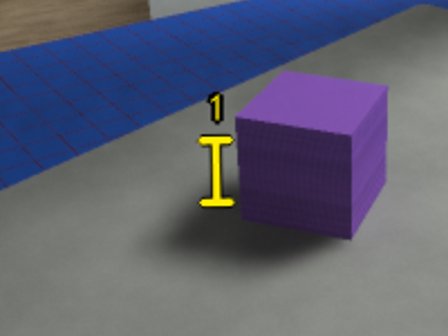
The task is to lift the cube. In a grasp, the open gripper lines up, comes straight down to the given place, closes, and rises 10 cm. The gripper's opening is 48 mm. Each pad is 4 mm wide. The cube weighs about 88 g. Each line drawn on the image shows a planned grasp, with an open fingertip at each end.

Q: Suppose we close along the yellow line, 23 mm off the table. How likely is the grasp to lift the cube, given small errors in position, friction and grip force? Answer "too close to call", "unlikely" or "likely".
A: unlikely
